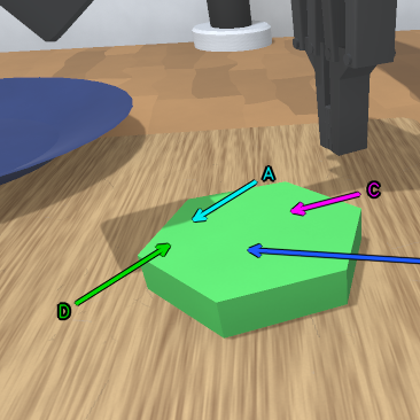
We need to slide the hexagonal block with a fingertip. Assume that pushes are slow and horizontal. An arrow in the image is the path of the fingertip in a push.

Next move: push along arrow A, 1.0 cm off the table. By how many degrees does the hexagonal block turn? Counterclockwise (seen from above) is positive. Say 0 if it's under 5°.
23
